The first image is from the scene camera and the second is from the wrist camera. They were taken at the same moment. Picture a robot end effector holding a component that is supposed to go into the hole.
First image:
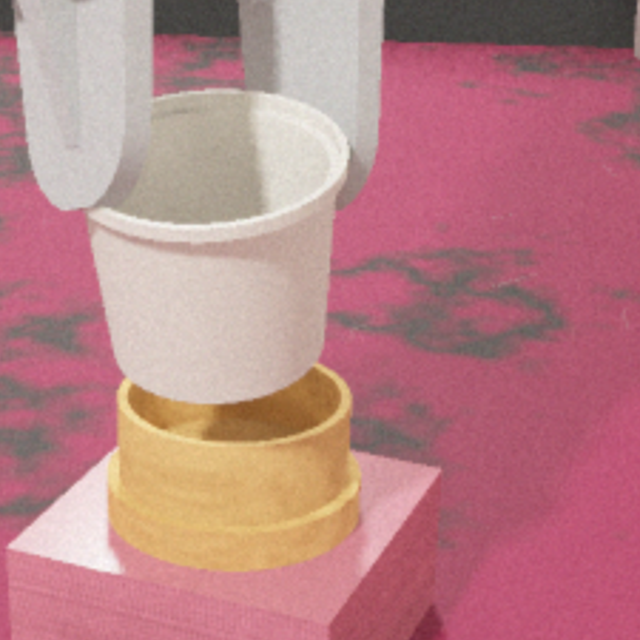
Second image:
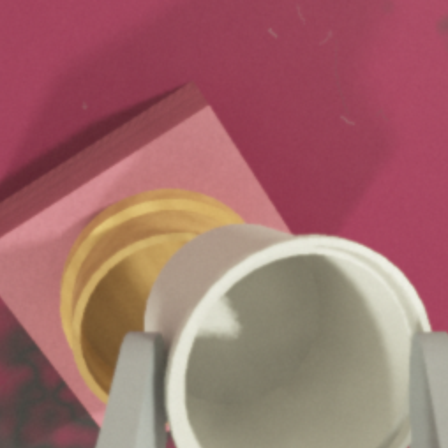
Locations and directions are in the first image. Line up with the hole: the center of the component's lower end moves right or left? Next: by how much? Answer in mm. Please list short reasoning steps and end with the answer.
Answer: Leading end at (218, 340), hole at (234, 394)
Gap along the axis ≈ 13.8 mm
Pushed straight in, it lands at (218, 427)
Its miss has a component of 15.7 px left
Scale that way ≈ 6.69 px/mm
Offset = 15.7 / 6.69 = 2.3 mm
Answer: 2.3 mm right
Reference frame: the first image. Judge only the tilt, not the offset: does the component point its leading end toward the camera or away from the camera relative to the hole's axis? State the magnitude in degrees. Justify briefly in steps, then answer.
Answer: If it were straight, the component would be seen about 66° from end-on
It's seen about 55° from end-on
Its back end leans 66 - 55 = 11° toward the camera, so its leading end points away from the camera
Answer: 11° away
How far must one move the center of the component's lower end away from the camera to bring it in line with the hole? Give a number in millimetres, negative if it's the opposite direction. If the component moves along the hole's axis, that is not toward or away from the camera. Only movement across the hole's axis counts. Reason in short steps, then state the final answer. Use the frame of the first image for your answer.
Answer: The first image: leading end at (218, 340), hole at (234, 394)
The second image: leading end at (236, 316), hole at (175, 330)
Let g be the gap along the axis, d the offset away from the first image's camera, and s the offset to the right in the first image
s ≈ -2.3 mm
In the first image it looks 7.7 mm out along the axis: 0.9 g + 0.43 d = 7.7
In the second image it looks 9.9 mm across the axis (right is positive): -0.73 d - 0.69 s = 9.9
Solving: g = 14.0 mm, d = -11.4 mm
Answer: 11.4
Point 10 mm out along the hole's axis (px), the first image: (234, 334)
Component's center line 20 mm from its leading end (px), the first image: (210, 220)
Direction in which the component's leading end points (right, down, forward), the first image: [0.06, 0.80, 0.60]
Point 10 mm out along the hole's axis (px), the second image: (182, 356)
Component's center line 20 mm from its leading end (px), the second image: (280, 355)
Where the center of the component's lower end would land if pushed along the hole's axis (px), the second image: (224, 283)
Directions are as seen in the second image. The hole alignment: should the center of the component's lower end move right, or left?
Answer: Left
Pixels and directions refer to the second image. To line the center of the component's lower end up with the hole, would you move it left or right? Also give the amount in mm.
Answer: 10.3 mm left
